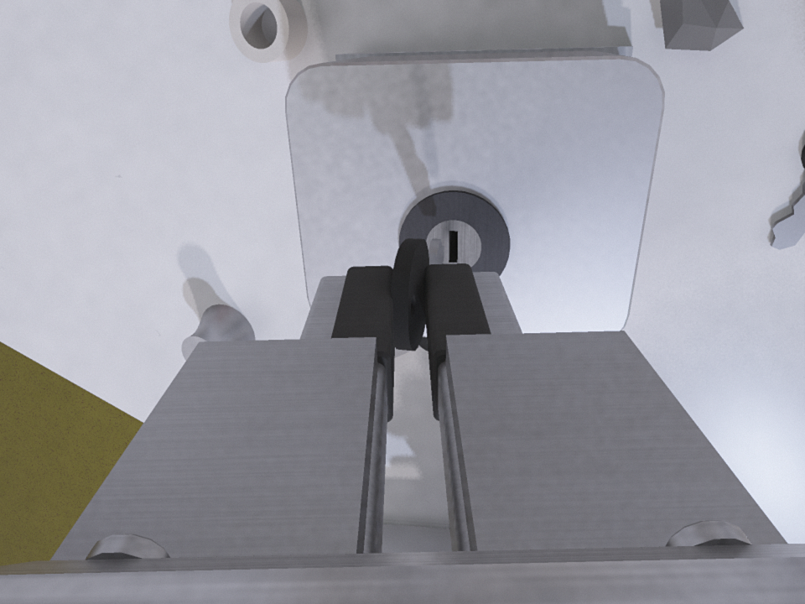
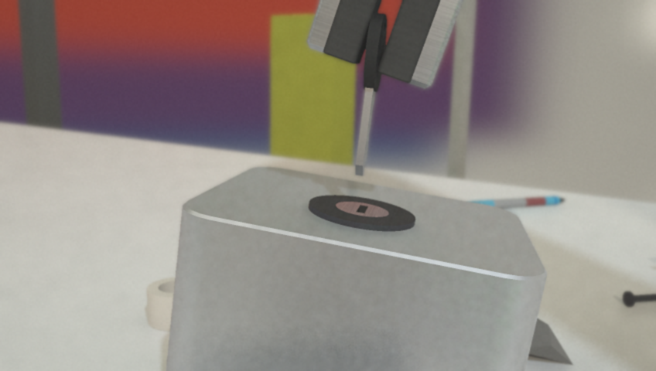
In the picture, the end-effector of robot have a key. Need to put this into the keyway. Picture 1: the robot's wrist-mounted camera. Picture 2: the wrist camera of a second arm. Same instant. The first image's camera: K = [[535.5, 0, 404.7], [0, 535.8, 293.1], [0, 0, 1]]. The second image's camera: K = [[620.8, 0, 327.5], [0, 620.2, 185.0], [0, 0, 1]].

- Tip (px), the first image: (439, 251)
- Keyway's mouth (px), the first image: (453, 246)
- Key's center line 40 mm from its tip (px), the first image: (403, 306)
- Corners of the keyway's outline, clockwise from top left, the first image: (449, 230), (458, 230), (457, 262), (448, 262)
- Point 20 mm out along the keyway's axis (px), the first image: (444, 277)
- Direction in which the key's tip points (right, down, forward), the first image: [0.22, -0.32, 0.92]
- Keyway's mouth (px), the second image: (362, 209)
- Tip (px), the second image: (359, 175)
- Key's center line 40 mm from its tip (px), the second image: (379, 27)
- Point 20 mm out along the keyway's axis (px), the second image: (374, 136)
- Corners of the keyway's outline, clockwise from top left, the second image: (360, 205), (368, 206), (364, 213), (355, 212)
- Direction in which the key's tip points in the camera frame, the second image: [-0.13, 0.99, 0.09]
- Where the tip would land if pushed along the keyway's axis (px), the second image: (354, 206)
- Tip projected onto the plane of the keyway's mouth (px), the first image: (444, 239)

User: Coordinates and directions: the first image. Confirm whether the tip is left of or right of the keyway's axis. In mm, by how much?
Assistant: Left, 2.9 mm

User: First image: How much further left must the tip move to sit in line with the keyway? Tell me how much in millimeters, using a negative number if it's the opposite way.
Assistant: -2.9

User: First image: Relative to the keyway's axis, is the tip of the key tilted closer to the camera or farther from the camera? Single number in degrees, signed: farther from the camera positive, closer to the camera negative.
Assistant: 6

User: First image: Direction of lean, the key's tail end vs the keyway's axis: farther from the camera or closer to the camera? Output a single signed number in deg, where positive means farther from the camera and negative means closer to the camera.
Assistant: -6

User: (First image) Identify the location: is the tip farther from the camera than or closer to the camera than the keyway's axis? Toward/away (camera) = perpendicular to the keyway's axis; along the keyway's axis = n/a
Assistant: Closer

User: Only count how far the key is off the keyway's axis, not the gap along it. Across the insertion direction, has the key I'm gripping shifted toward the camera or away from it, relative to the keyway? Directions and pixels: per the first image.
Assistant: It has shifted toward the camera.

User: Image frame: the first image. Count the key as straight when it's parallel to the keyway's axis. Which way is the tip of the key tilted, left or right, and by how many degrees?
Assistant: Right, 4 degrees

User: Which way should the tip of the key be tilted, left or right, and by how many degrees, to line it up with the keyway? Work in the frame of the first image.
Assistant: Left, 4 degrees
